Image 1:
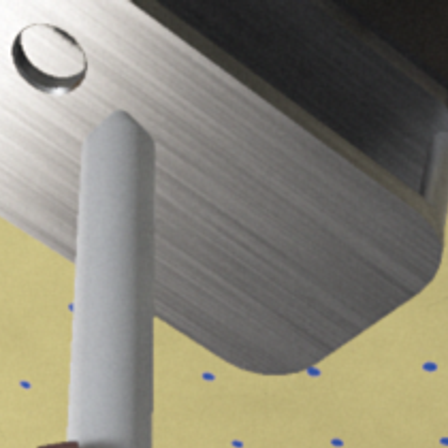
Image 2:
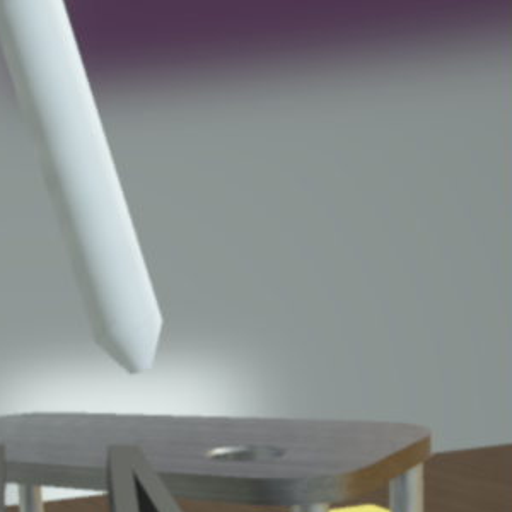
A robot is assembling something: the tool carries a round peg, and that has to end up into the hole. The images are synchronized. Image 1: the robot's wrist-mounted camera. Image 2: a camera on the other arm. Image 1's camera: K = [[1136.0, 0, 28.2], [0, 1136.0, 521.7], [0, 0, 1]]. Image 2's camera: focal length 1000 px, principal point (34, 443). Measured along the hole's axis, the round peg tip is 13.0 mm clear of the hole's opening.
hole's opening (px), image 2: (245, 453)

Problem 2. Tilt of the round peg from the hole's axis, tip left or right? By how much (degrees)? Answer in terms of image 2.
15° right

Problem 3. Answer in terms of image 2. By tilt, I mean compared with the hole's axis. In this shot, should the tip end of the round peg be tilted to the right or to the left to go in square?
It should be tilted to the left.
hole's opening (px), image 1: (48, 59)
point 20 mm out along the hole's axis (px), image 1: (5, 147)
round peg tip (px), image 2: (140, 371)
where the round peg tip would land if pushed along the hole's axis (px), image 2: (145, 460)

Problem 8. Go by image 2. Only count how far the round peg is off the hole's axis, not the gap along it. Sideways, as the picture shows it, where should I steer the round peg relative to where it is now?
Further right
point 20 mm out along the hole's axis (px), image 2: (240, 315)
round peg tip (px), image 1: (119, 118)

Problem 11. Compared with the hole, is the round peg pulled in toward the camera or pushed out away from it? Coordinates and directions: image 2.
Pulled in

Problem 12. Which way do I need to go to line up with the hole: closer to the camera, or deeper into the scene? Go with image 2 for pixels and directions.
Deeper into the scene.
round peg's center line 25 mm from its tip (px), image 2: (88, 205)
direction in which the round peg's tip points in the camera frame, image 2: [0.30, 0.95, 0.02]
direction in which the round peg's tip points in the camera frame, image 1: [0.06, -0.89, 0.45]
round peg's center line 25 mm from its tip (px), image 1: (115, 261)
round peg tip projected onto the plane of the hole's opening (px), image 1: (144, 60)

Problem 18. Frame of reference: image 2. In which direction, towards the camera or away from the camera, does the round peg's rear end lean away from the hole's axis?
away

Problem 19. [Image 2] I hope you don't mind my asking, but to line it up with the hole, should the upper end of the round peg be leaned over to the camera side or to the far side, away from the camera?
Camera side
